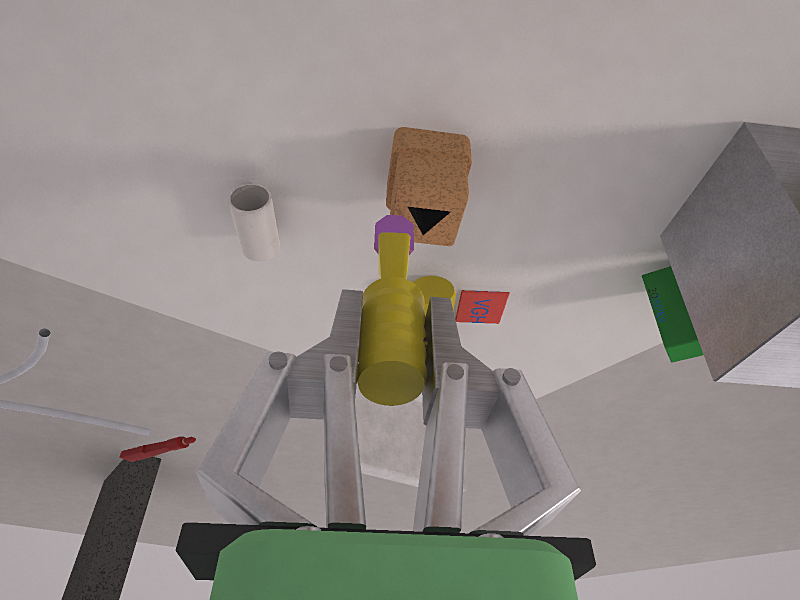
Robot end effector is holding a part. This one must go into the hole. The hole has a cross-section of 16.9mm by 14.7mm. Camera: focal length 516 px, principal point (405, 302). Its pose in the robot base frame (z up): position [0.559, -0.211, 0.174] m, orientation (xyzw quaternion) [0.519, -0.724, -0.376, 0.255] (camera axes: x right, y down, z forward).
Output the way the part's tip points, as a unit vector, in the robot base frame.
[-0.08, 0.05, -1.00]

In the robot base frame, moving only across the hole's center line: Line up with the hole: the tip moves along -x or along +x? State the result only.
-x

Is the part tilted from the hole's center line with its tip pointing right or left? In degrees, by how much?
left, 1°

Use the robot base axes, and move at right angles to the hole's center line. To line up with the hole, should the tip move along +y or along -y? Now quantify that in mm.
-y, 10.6 mm

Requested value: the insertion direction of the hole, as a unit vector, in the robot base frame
[0.00, 0.00, -1.00]

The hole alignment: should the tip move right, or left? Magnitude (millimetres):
right, 12.4 mm

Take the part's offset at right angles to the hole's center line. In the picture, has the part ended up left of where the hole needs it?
Yes

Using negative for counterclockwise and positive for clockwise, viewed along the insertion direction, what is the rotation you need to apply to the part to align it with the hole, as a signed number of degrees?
+5°

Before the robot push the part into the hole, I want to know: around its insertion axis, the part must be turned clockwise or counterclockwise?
Clockwise

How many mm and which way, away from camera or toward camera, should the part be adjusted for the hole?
3.2 mm away from the camera.

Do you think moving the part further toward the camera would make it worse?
Yes

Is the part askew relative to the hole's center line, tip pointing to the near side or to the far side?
far side

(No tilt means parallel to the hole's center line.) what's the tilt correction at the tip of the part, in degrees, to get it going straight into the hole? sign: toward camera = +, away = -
+5°

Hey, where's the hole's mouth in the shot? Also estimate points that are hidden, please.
(427, 218)

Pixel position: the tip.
(394, 218)

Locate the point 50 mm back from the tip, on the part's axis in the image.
(392, 322)

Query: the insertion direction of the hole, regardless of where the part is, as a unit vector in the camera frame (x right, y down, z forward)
[0.02, -0.81, 0.59]

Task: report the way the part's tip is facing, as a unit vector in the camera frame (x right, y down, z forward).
[0.00, -0.75, 0.66]

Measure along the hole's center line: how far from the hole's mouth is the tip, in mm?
3.8 mm

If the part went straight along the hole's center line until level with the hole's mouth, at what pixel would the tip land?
(394, 211)
